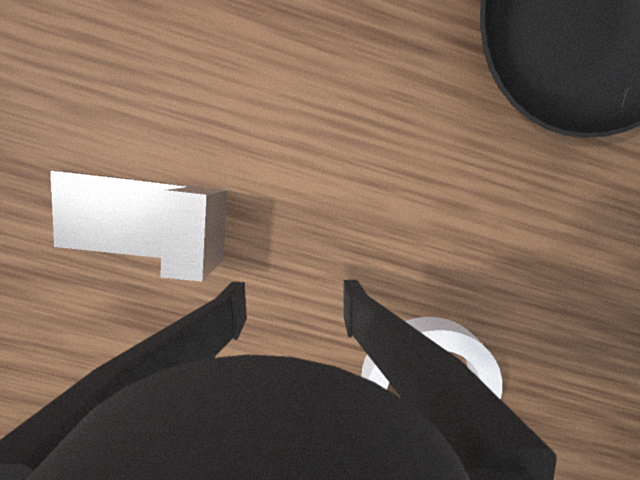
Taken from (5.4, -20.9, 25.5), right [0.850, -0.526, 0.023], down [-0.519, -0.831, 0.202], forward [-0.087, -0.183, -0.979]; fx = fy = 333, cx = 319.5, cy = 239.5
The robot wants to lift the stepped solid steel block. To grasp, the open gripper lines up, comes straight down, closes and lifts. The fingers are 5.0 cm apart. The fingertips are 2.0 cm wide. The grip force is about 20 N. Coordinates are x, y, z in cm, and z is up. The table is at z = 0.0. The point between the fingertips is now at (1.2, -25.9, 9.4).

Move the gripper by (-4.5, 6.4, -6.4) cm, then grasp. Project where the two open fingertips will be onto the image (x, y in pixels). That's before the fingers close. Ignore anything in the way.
(155, 222) and (229, 221)

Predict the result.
It's held firmly, and lifts cleanly.

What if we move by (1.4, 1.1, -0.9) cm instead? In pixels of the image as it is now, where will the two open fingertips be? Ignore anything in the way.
(258, 264) and (353, 262)

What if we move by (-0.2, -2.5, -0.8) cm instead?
(270, 333) and (361, 331)
